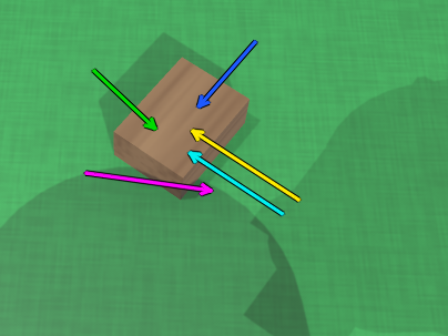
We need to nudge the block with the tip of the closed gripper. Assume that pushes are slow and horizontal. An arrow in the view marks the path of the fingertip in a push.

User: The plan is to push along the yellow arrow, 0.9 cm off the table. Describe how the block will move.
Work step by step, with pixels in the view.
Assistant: The push goes from (298, 199) to (192, 131).
In the view, it goes mostly left.
The center of mass is at (181, 127).
The push's line passes through the center of mass.
Pushing left, through the center of mass, slides it with almost no turn.
Answer: It slides along with almost no turn.
